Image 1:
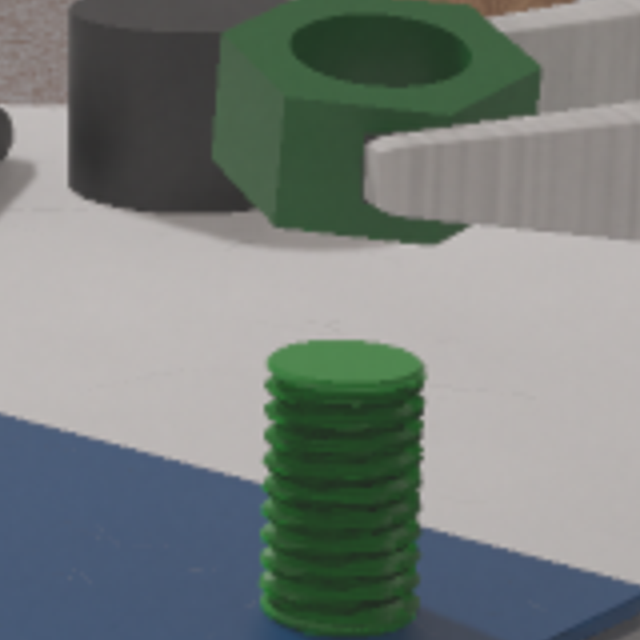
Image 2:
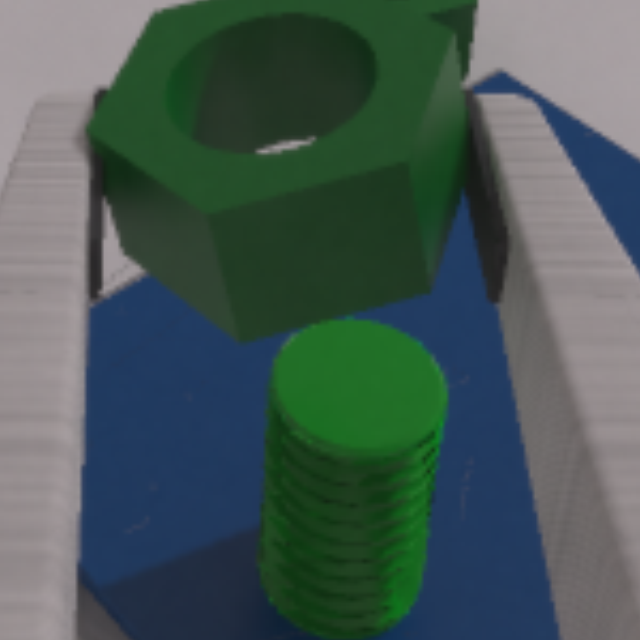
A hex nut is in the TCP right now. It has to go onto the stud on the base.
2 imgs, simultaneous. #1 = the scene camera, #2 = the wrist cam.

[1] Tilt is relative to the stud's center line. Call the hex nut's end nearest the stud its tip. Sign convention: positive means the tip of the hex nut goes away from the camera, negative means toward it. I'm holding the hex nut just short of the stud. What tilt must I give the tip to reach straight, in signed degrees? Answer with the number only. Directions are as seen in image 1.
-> -12

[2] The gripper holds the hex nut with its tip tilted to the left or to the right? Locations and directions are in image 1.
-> The tip is tilted to the left.

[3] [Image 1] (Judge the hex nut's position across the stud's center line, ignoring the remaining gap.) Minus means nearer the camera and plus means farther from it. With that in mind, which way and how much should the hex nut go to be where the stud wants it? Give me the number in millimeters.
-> +6 mm

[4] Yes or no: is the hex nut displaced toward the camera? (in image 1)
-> Yes
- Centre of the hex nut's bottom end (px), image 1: (367, 179)
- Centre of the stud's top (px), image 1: (345, 360)
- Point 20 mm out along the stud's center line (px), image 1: (351, 163)
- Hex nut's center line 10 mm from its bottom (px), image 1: (376, 84)
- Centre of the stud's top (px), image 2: (357, 380)
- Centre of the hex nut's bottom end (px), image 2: (299, 208)
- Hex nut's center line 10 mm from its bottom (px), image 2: (278, 115)
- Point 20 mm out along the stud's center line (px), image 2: (375, 210)
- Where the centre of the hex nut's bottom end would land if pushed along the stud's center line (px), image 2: (287, 378)
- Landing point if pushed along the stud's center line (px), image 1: (361, 378)

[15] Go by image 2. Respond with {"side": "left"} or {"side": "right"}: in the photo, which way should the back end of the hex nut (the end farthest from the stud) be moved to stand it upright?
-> {"side": "right"}
